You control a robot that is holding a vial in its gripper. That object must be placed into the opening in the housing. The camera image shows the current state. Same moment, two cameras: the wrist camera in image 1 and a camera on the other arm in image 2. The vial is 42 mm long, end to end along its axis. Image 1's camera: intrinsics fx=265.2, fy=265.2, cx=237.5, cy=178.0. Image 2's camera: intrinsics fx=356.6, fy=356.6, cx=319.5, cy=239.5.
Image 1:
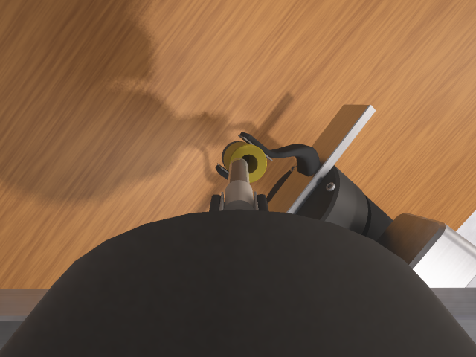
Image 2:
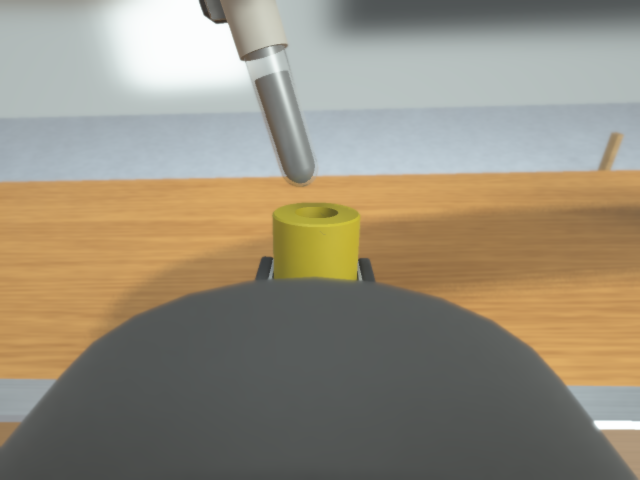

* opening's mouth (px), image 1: (248, 164)
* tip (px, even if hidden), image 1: (238, 163)
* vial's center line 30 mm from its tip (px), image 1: (238, 195)
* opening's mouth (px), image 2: (316, 212)
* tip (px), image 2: (304, 185)
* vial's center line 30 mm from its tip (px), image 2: (260, 41)
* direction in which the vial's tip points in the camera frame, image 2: [0.28, 0.90, 0.32]
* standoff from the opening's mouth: 0.47 cm
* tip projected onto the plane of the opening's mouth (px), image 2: (304, 206)
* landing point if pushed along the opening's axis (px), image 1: (236, 162)
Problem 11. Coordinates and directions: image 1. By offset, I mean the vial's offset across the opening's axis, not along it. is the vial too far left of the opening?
yes
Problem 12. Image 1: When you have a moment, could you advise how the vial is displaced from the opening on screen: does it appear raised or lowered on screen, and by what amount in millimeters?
Raised, 1.0 mm
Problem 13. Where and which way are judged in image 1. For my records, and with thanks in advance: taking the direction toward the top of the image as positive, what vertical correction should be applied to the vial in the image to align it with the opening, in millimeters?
-1.0 mm
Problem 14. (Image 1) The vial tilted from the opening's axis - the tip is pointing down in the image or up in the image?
up
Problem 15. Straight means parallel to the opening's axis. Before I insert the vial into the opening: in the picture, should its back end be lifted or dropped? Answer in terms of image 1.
Lifted
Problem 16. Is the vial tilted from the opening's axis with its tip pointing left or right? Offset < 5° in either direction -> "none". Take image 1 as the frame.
right
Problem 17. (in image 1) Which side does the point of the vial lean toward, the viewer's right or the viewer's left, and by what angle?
The viewer's right, 11°
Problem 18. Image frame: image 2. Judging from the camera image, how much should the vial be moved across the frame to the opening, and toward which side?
2.6 mm toward the right
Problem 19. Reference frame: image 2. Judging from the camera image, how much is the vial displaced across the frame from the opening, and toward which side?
2.6 mm toward the left
